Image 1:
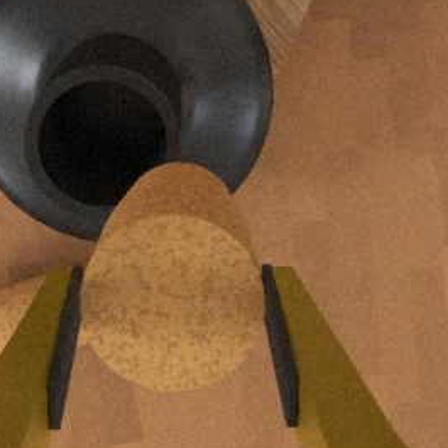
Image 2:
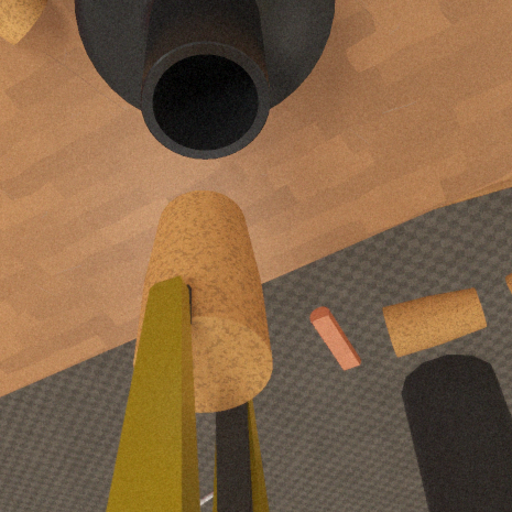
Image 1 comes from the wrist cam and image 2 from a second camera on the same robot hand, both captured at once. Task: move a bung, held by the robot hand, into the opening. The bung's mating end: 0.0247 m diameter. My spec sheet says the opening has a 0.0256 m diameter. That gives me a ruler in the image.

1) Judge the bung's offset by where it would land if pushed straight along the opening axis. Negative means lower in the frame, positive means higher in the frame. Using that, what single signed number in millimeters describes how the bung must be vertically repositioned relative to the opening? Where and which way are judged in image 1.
+7.3 mm
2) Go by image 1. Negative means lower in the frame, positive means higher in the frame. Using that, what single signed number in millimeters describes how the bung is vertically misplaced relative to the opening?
-7.3 mm
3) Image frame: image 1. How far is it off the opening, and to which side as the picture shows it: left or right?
15.2 mm to the right
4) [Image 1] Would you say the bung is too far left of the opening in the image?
No
